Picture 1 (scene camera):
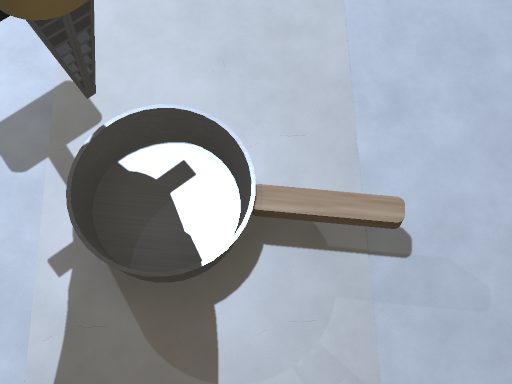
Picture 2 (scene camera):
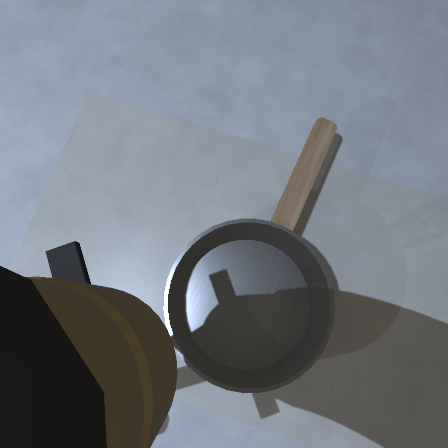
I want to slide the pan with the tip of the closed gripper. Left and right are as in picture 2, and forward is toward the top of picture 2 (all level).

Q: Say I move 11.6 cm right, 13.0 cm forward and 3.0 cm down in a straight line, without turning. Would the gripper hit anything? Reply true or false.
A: false
